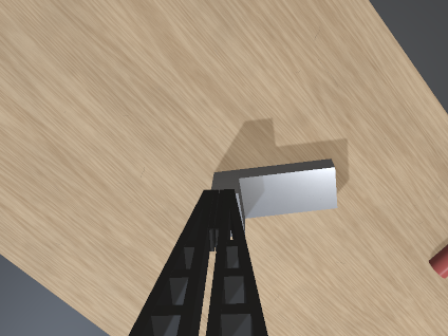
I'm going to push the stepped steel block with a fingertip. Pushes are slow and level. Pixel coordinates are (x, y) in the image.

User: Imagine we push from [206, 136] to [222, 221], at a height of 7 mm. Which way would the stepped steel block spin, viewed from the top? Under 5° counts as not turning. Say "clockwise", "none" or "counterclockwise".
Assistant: counterclockwise
